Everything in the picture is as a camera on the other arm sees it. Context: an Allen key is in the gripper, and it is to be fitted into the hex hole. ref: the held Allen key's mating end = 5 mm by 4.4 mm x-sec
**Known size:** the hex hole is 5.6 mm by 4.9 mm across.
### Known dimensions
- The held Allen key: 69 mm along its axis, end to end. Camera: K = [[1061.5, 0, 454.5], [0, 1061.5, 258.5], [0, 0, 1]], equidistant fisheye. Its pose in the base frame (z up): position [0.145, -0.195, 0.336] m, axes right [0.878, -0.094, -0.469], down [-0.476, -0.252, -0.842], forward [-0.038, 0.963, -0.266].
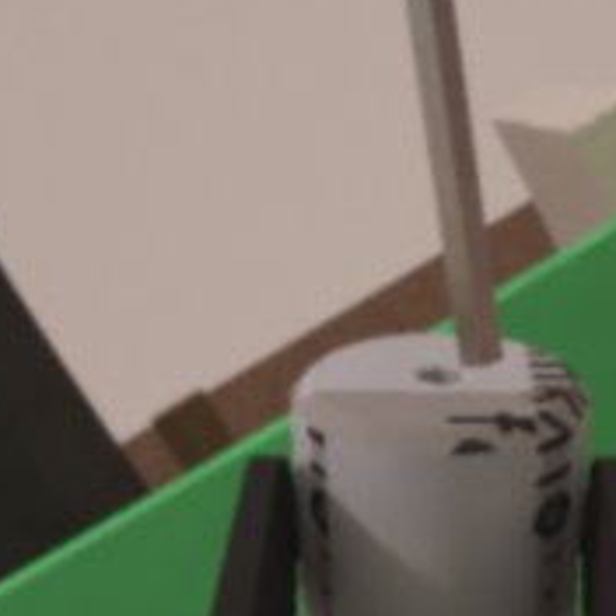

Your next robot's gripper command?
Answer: Tilt the Allen key's tail end 9 degrees right and 2 degrees to the far side, pivoting on its tip. Shift the Allen key 4.2 mm left and 6.8 mm to the far side. Then slide it straight in.
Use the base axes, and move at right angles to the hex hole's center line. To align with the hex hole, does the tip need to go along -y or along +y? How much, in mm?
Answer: 7.2 mm +y
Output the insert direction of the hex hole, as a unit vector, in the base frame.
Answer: [-0.48, 0.00, -0.88]
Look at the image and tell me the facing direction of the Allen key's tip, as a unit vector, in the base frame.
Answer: [-0.34, 0.02, -0.94]
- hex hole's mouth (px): (441, 373)
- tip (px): (482, 359)
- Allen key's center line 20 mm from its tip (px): (453, 162)
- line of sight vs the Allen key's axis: 68 degrees
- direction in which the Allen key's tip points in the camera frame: [0.14, 0.95, 0.29]
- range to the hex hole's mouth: 11.3 cm
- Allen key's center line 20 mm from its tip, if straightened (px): (485, 159)
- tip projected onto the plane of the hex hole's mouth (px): (481, 398)
